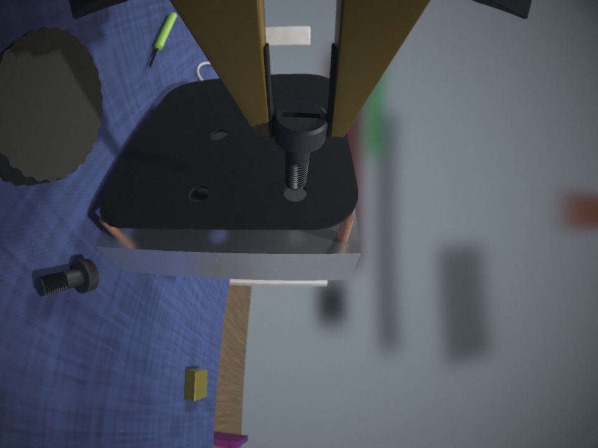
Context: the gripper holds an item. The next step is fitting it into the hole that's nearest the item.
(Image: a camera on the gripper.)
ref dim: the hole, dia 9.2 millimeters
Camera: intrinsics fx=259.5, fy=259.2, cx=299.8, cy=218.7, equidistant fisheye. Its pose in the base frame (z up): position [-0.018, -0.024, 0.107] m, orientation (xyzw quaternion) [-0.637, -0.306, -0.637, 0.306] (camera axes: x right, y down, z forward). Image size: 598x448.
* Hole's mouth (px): (295, 192)
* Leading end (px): (295, 181)
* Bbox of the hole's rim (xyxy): [283, 183, 306, 201]
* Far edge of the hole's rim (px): (295, 183)
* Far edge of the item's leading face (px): (295, 173)
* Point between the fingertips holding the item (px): (300, 132)
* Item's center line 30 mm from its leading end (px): (300, 120)
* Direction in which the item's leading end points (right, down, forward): [-0.07, 0.45, 0.89]

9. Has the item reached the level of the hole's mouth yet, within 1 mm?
No
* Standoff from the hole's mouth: 7.4 mm
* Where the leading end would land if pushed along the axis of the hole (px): (295, 194)
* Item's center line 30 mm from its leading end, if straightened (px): (293, 111)

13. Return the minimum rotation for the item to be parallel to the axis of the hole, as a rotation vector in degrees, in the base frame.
[1, -4, -8]

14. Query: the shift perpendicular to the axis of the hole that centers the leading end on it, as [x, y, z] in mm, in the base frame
[-0.3, 1.0, -0.2]

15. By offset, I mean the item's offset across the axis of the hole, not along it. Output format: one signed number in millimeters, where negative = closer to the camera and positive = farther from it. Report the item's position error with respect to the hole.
-1.1

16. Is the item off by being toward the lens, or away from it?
Toward the lens, 1.1 mm.

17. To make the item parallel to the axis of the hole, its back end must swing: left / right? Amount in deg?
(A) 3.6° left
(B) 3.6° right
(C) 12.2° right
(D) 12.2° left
A

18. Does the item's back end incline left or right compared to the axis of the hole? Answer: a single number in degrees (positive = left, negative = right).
-3.6

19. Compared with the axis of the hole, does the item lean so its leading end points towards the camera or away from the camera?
Away

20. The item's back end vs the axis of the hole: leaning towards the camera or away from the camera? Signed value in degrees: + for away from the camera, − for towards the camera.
-7.7

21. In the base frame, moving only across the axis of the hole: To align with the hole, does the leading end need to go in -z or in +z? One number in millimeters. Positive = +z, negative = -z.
-0.2

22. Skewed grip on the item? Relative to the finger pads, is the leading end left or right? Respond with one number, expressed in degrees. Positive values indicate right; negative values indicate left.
-3.8
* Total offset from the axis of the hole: 1.1 mm
